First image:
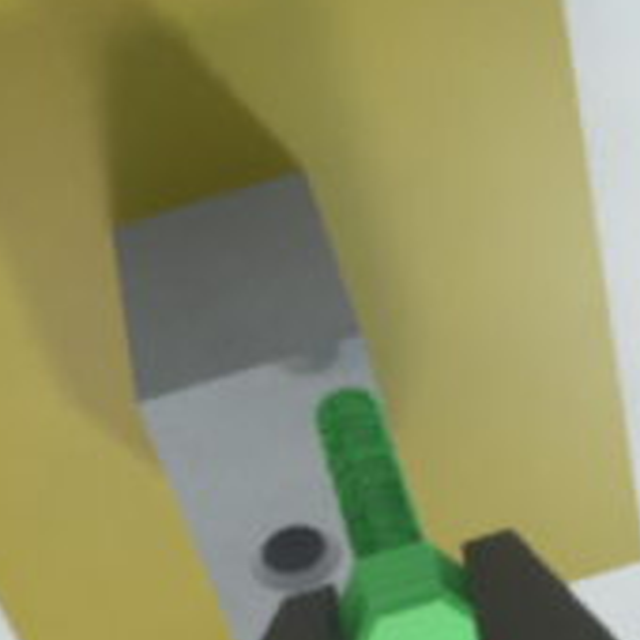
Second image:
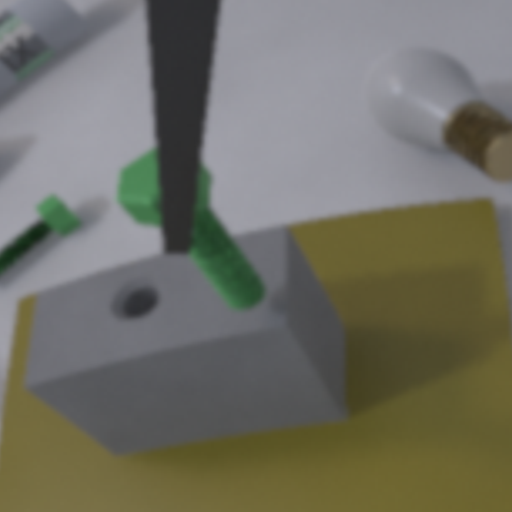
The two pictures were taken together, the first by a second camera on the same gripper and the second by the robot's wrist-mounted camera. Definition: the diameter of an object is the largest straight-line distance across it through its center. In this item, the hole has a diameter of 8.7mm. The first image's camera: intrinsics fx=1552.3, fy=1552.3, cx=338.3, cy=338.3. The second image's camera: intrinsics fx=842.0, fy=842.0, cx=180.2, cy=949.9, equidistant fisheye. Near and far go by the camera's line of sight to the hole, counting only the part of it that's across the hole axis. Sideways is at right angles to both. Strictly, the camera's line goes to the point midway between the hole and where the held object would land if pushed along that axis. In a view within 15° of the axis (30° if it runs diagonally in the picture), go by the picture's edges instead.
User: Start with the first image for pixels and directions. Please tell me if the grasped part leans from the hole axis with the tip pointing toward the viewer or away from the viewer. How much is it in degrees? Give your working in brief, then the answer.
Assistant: If it were straight, the grasped part would be seen about 41° from end-on
It's seen about 41° from end-on
Its back end leans 41 - 41 = 0°
Final answer: 0 deg
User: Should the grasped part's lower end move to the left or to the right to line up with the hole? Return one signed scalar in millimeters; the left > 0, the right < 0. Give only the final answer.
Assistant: +10.6
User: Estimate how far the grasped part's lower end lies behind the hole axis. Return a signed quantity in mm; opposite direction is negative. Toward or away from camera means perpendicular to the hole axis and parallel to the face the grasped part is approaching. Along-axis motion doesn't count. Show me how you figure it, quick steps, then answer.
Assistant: The first image: tip at (346, 411), hole at (296, 558)
The second image: tip at (246, 295), hole at (136, 298)
Let g be the gap along the axis, d the offset away from the first image's camera, and s the offset to the right in the first image
s ≈ 10.6 mm
In the first image it looks -14.9 mm out along the axis: 0.71 g + 0.7 d - 0.03 s = -14.9
In the second image it looks 15.6 mm across the axis (right is positive): -0.81 d - 0.59 s = 15.6
Solving: g = 6.1 mm, d = -27.0 mm
Final answer: -27.0
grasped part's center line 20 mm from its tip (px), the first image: (383, 530)
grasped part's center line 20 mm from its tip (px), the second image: (199, 231)
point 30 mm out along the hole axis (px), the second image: (55, 216)
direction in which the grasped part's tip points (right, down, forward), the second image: [0.44, -0.08, 0.89]
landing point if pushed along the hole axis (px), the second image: (259, 312)
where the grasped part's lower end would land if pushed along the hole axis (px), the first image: (336, 380)
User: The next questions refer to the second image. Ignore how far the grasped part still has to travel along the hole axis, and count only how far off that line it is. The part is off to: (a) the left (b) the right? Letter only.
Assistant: b
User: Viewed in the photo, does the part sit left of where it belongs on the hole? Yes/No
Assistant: No
